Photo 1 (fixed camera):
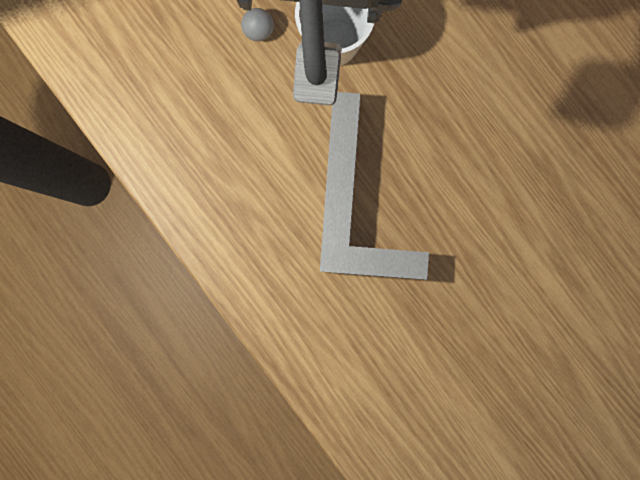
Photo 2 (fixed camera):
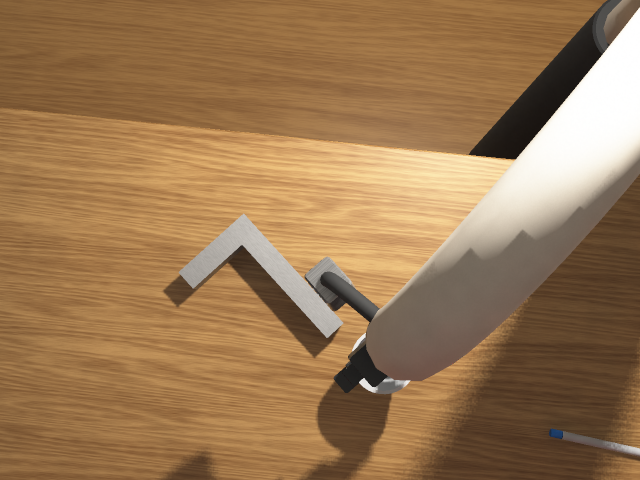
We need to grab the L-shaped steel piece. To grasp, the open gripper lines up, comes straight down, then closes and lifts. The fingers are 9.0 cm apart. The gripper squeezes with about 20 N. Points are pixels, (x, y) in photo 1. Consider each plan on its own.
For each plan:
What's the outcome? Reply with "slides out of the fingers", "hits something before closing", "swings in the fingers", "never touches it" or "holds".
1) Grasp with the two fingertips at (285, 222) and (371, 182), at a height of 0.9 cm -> swings in the fingers
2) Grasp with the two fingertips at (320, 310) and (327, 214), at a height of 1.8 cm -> hits something before closing
